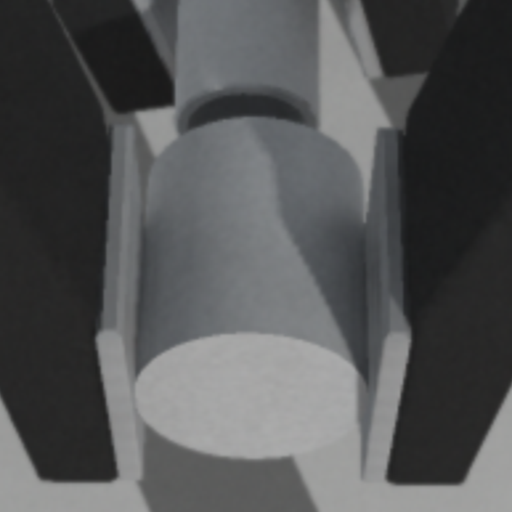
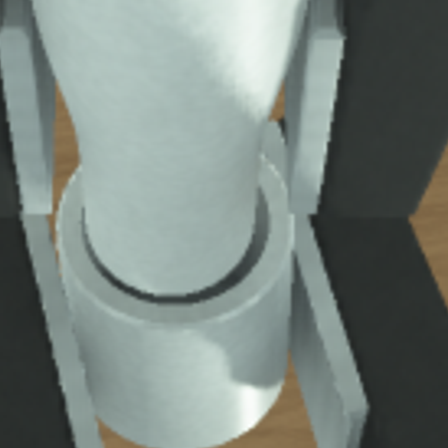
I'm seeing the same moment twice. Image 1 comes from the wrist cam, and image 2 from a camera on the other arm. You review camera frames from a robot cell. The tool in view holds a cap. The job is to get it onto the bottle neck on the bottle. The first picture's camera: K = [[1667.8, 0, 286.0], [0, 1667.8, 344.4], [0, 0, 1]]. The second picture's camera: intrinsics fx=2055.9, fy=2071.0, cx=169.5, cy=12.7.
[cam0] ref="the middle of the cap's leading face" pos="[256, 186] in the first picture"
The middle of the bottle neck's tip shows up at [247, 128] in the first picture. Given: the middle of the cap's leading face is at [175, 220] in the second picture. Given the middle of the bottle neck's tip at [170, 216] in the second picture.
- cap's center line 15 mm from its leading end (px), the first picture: [252, 361]
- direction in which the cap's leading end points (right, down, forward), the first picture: [0.01, -0.83, 0.56]
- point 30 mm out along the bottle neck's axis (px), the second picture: [170, 375]
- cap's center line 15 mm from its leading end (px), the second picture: [179, 330]
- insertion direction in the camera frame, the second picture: [0.00, -0.48, -0.88]
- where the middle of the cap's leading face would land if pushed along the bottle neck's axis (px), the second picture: [175, 194]
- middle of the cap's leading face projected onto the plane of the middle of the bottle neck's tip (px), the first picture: [256, 138]
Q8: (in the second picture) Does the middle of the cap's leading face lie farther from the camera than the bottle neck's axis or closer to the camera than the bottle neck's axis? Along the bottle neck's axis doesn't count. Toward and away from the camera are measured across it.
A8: farther
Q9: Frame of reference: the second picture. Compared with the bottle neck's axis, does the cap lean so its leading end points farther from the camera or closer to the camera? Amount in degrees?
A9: farther, 8°
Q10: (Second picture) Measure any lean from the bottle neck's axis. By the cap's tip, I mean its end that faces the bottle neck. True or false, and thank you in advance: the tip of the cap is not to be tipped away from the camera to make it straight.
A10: True
